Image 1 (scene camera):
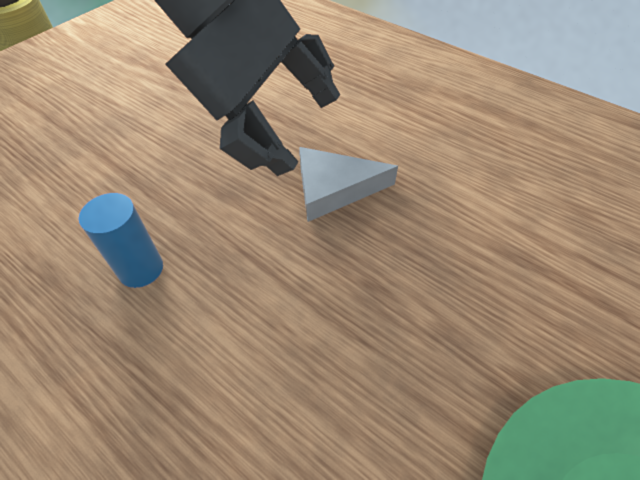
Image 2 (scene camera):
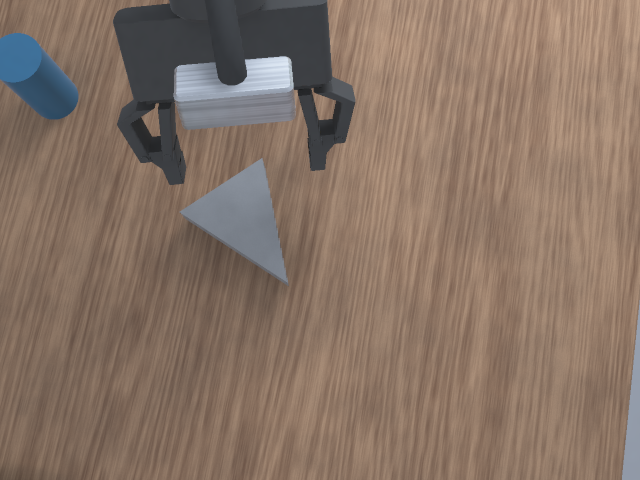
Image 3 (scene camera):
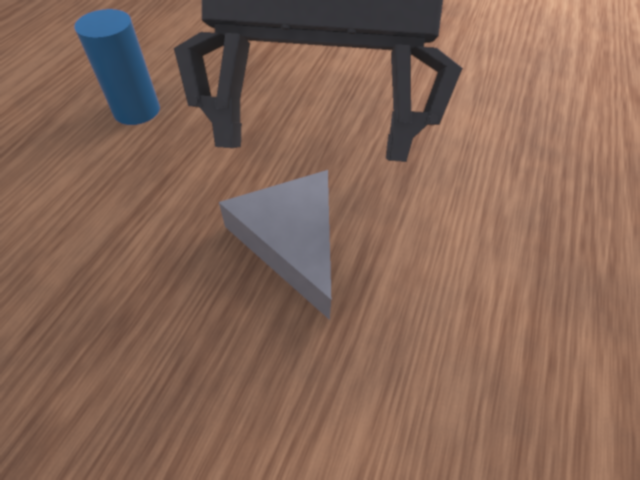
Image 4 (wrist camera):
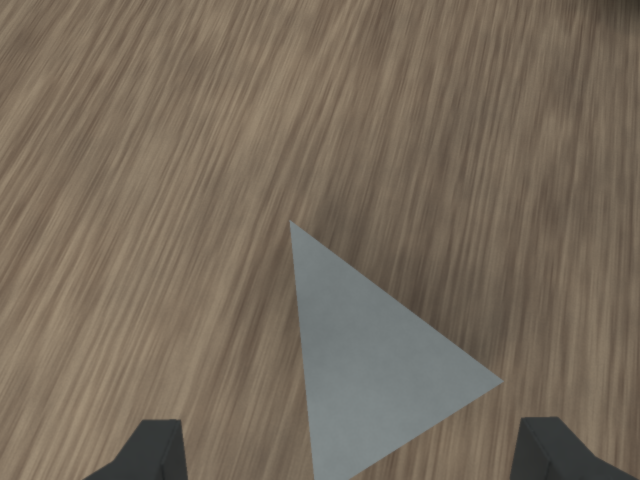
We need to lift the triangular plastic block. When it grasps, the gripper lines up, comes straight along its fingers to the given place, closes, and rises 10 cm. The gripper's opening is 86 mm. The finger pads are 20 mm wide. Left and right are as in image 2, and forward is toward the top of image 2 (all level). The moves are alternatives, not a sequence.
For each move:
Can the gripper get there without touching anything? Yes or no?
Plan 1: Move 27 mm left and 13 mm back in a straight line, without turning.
Yes
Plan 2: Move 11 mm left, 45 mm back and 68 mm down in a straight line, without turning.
No
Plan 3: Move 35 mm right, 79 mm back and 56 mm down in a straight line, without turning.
No
